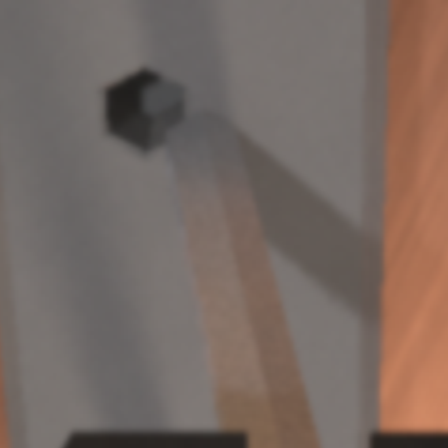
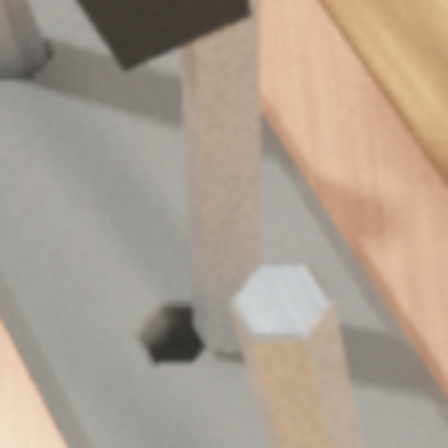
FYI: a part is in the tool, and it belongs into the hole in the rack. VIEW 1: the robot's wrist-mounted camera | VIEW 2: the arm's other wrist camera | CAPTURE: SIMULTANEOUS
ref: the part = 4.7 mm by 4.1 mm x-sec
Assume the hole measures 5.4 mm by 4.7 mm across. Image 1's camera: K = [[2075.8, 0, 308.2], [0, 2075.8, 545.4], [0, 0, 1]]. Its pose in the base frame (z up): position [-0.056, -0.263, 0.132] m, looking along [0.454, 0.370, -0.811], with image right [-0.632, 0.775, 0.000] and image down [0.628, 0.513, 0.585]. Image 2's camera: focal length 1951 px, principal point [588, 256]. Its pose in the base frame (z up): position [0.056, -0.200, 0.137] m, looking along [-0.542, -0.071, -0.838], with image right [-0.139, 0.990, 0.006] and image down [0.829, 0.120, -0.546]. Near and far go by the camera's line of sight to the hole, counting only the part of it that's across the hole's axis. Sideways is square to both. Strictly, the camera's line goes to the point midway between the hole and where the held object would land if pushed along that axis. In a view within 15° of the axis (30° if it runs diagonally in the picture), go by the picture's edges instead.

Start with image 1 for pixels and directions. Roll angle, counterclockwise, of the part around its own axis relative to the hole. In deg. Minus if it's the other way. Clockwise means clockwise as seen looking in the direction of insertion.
0
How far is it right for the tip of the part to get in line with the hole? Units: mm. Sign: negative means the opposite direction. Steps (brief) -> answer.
Leading end at [199, 145], hole at [145, 113]
Gap along the axis ≈ 0.4 mm
Pushed straight in, it lands at [200, 142]
Its miss has a component of 58.3 px right
Scale that way ≈ 17.03 px/mm
Offset = 58.3 / 17.03 = 3.4 mm
So: -3.4
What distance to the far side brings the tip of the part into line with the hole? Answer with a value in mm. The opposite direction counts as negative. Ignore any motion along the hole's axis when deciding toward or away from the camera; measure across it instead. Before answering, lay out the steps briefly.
Image 1: leading end at [199, 145], hole at [145, 113]
Image 2: leading end at [227, 329], hole at [176, 333]
Let g be the gap along the axis, d the offset away from image 1's camera, and s the offset to the right in image 1
s ≈ 3.4 mm
In image 1 it looks 1.3 mm out along the axis: 0.41 g + 0.91 d - 0.03 s = 1.3
In image 2 it looks -0.9 mm out along the axis: 0.54 g - 0.84 d + 0.01 s = -0.9
Solving: g = 0.4 mm, d = 1.4 mm
So: -1.4
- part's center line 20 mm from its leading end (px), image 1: [239, 313]
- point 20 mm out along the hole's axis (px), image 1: [120, 276]
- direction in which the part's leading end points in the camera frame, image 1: [-0.14, -0.58, 0.80]
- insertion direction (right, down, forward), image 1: [0.00, -0.59, 0.81]
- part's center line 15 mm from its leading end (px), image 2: [224, 198]
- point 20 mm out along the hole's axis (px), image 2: [121, 169]
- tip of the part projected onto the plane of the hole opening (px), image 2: [228, 332]
